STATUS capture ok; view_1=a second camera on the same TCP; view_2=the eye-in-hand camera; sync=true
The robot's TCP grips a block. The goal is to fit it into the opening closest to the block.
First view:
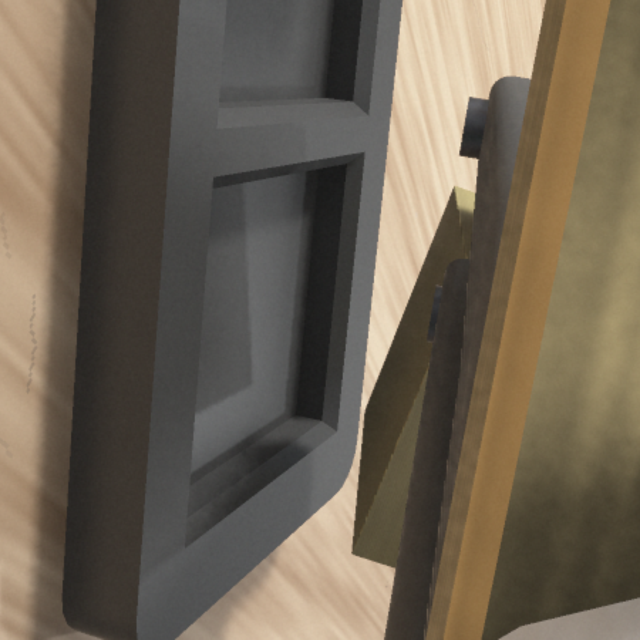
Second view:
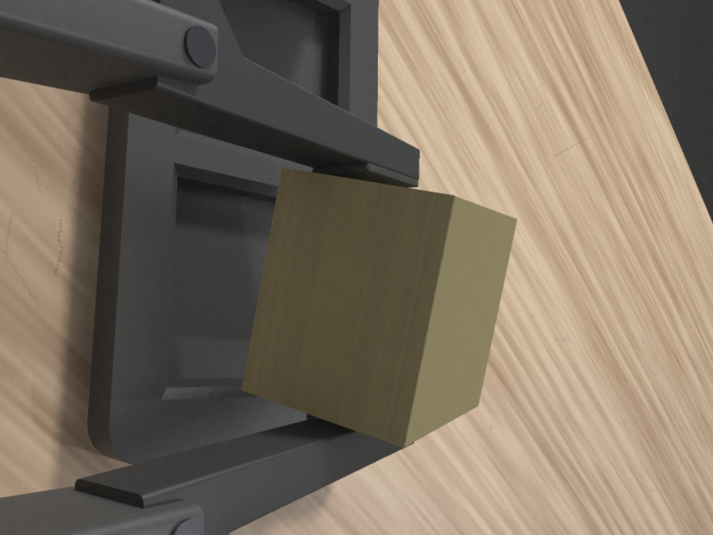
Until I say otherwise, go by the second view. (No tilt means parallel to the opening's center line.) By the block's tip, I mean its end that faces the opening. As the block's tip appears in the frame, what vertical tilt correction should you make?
Tip tilted down
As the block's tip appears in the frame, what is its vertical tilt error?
Tip tilted up
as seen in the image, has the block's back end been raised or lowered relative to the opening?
it's been lowered.
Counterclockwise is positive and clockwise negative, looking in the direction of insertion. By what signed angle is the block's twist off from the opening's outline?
+3°
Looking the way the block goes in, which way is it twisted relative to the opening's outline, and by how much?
Counterclockwise, 3°
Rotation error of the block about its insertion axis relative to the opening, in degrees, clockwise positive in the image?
-3
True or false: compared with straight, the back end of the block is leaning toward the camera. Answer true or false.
false
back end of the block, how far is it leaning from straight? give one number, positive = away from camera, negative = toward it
+19°
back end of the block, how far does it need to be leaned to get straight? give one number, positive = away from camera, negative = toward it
-19°
